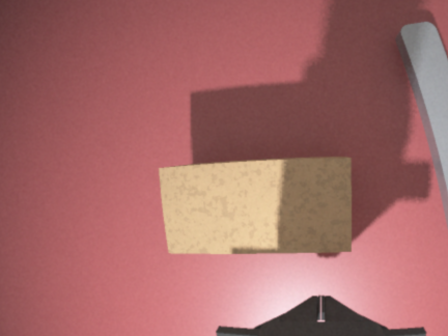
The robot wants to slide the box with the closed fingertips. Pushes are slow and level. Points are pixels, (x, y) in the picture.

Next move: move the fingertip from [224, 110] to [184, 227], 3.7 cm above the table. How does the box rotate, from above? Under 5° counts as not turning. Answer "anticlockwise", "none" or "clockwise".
anticlockwise
